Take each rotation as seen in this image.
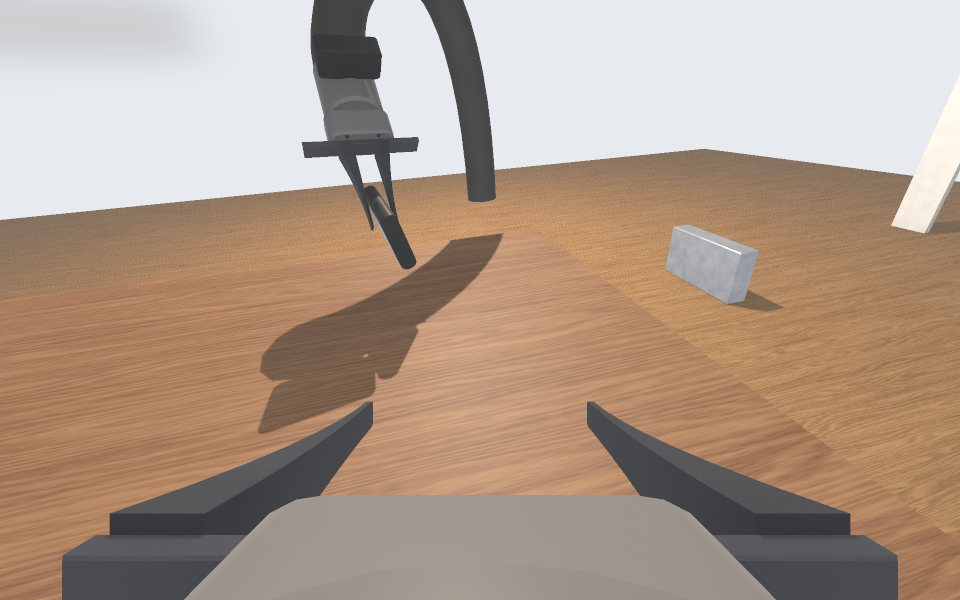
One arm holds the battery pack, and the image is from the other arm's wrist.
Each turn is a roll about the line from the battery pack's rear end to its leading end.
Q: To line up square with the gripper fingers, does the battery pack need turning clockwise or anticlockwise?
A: clockwise
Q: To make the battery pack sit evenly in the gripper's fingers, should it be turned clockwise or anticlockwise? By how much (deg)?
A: 19° clockwise
